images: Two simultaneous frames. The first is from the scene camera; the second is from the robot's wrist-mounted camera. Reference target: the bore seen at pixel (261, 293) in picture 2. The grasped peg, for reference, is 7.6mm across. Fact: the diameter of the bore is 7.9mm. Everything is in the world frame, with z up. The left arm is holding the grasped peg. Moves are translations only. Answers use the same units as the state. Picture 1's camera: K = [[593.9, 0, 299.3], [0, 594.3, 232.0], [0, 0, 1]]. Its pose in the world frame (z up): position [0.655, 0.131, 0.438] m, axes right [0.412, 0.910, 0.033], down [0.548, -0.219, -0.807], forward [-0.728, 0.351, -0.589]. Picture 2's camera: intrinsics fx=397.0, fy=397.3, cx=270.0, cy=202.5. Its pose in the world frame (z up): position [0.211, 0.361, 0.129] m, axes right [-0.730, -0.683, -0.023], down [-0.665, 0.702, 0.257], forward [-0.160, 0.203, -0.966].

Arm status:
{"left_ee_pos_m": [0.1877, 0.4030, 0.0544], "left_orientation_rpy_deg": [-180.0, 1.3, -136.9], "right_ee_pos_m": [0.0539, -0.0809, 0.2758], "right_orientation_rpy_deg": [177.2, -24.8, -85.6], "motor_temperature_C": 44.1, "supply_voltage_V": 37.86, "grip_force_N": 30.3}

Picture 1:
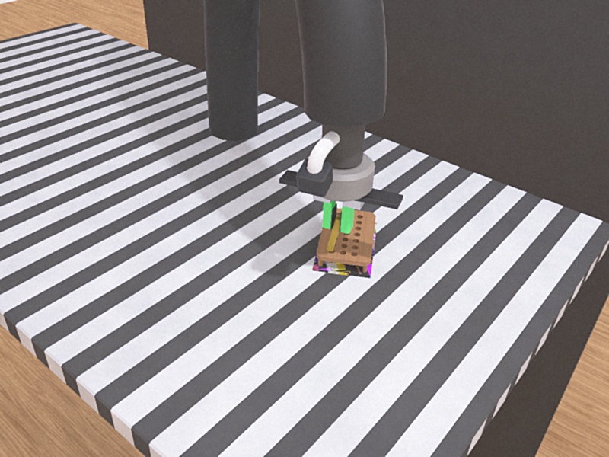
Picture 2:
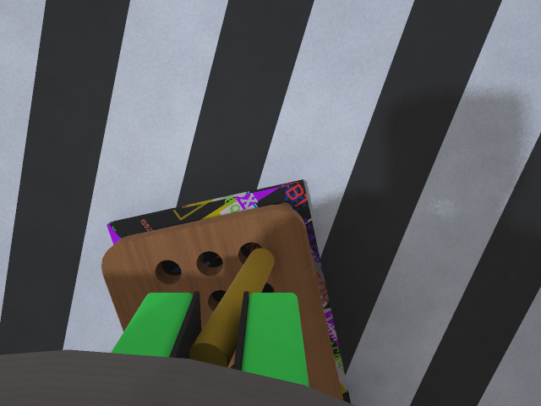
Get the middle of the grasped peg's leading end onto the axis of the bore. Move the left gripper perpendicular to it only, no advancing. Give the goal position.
[0.1801, 0.4111, 0.0544]
